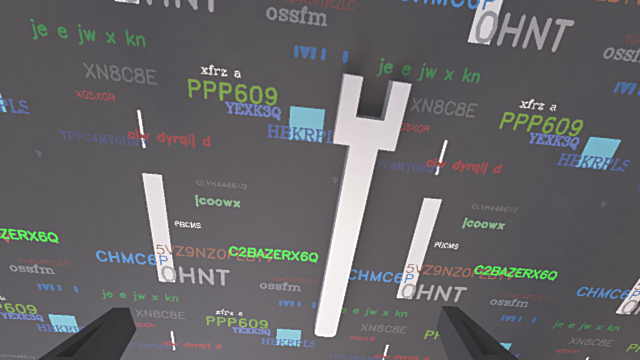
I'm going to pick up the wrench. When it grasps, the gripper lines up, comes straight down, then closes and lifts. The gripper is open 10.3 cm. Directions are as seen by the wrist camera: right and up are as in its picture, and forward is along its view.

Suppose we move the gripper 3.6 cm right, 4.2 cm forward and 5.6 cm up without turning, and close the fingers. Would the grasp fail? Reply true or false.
true

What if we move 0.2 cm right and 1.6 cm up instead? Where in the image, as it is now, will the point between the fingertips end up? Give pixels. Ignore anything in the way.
(292, 270)
